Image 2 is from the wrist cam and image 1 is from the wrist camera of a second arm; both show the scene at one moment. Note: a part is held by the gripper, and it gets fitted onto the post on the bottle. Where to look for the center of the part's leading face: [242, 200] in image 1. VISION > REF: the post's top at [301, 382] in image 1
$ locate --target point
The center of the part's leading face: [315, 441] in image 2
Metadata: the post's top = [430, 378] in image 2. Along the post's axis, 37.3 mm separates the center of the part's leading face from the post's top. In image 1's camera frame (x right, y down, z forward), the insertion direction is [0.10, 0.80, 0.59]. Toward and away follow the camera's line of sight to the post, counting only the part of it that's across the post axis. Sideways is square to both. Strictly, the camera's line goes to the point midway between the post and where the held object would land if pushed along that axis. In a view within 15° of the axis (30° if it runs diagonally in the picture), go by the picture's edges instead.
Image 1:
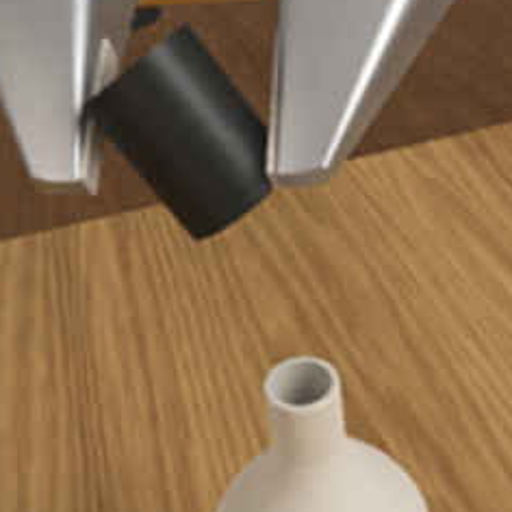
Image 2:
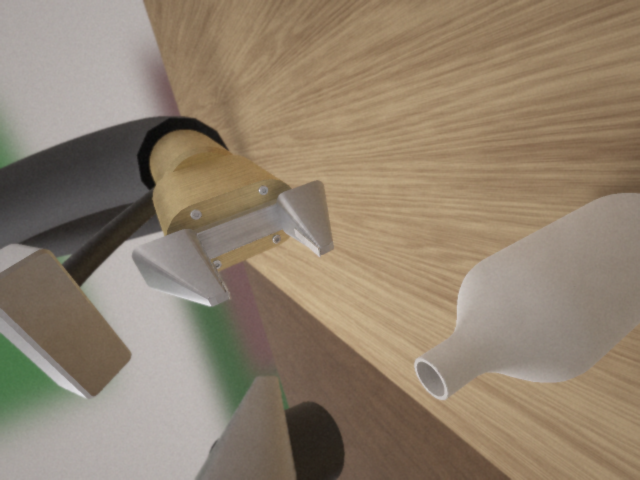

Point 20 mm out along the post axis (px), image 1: [289, 289]
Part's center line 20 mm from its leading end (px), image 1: [149, 83]
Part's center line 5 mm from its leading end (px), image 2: [300, 449]
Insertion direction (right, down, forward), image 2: [0.86, -0.33, 0.40]
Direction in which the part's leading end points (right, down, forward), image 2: [0.65, 0.08, 0.75]
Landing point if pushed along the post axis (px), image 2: [428, 365]
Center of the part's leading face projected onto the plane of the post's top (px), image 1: [273, 389]
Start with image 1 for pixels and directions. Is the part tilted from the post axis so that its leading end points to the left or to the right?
Right
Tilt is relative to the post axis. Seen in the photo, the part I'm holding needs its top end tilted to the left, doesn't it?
No
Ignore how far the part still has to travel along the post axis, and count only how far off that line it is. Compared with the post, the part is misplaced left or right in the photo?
Left
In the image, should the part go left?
No
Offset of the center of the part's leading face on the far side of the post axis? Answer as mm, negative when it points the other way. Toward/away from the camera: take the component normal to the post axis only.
-1
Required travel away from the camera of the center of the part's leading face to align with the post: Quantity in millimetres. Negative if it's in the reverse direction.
1
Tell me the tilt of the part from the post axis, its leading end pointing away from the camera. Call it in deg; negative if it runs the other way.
-17
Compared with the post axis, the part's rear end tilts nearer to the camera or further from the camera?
Further
